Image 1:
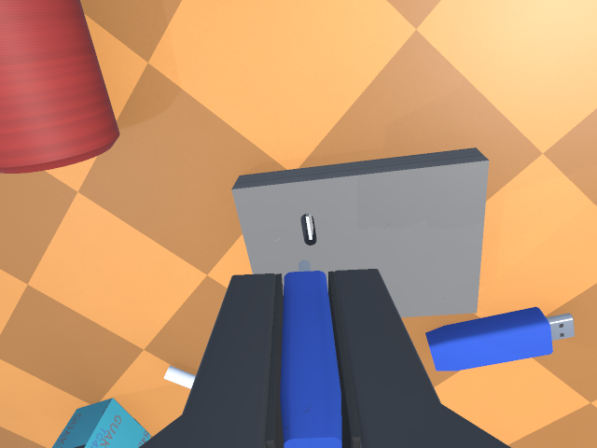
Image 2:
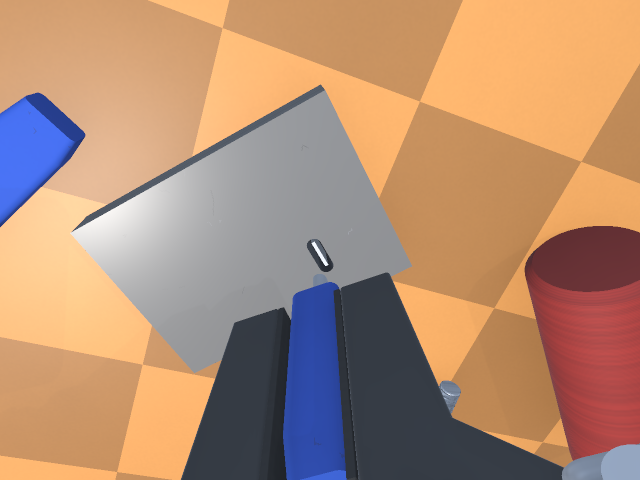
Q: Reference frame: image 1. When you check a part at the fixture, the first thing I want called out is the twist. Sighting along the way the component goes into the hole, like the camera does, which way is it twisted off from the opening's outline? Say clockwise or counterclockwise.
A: clockwise
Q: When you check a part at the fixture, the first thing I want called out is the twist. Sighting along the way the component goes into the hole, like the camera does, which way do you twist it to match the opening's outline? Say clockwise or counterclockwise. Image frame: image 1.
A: counterclockwise
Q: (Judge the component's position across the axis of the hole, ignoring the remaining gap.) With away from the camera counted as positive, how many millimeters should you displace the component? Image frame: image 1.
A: -1.6 mm
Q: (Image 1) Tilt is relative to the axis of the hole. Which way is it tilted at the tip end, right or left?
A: left
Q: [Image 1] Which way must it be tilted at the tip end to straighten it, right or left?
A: right
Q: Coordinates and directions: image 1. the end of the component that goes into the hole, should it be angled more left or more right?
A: right
